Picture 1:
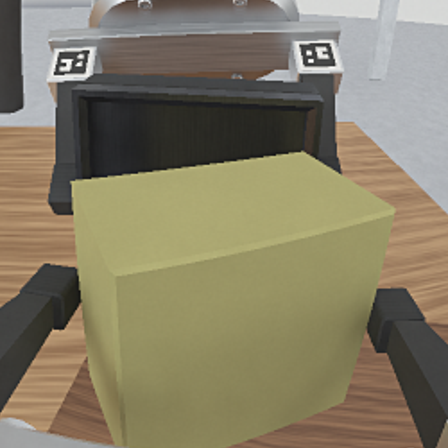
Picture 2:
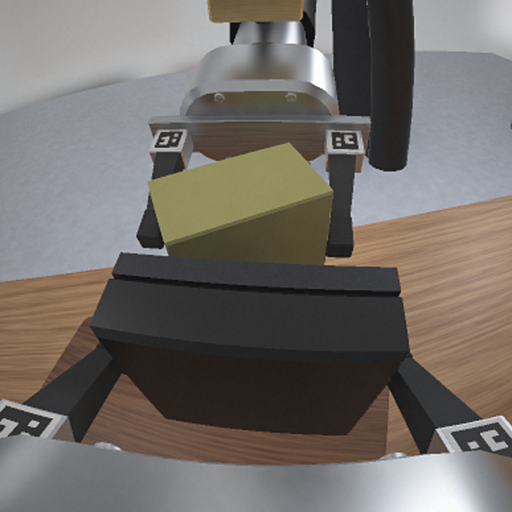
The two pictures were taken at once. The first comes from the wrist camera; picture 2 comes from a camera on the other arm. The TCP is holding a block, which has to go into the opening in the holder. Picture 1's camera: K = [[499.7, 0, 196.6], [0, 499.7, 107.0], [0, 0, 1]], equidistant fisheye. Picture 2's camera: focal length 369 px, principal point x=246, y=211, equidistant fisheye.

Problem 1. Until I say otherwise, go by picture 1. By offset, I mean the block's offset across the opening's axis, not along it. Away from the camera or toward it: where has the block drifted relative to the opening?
Away from it
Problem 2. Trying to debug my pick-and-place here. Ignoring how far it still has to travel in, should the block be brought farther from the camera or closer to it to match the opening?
Closer
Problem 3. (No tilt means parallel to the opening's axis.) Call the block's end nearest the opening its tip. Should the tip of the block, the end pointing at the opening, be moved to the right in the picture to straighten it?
Yes
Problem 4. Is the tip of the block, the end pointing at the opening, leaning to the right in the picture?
No
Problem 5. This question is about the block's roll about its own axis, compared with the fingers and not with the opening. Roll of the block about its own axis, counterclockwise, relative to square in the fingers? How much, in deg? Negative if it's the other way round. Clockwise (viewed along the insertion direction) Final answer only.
0
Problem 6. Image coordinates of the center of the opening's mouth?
x=192, y=210
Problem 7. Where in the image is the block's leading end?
x=192, y=269
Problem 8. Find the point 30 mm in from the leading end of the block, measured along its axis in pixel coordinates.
x=249, y=346
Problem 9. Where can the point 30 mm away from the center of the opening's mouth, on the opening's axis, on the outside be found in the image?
x=179, y=268
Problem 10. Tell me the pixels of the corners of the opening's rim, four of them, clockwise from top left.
x=84, y=103, x=308, y=114, x=286, y=299, x=96, y=285
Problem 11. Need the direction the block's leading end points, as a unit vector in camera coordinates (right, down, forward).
[-0.39, -0.27, 0.88]
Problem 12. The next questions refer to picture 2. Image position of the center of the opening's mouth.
x=258, y=332
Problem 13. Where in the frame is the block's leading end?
x=258, y=274
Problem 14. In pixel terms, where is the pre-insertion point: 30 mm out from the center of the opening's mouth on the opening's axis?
x=267, y=258
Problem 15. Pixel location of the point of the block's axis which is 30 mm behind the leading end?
x=231, y=221
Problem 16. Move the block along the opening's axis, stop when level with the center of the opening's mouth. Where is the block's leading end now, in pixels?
x=250, y=336
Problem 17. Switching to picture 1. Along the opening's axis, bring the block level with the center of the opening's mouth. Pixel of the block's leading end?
x=200, y=221
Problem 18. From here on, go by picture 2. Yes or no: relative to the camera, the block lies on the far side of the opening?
Yes
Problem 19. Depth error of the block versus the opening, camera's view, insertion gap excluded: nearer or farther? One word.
farther
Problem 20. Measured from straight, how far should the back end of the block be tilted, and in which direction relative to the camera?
4°, toward the camera
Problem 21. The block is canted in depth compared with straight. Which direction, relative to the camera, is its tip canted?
Toward the camera
